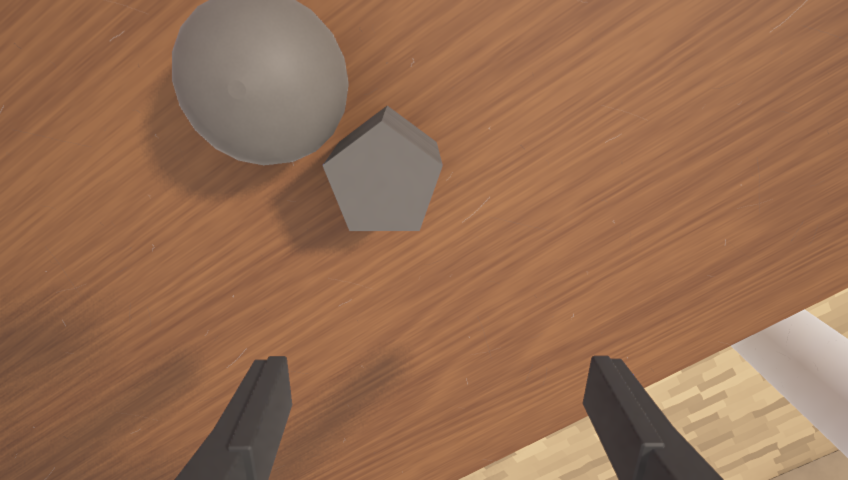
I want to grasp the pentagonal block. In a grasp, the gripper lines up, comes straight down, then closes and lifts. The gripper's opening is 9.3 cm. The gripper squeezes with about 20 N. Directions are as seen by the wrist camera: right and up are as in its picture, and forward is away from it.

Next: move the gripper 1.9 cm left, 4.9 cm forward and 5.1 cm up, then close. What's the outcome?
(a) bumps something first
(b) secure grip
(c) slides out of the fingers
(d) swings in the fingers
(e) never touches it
b

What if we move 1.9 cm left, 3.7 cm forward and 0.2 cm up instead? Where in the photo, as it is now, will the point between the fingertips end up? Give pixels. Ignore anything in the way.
[389, 348]

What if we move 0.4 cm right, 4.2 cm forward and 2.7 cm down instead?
[447, 415]

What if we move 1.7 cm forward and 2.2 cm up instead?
[438, 302]
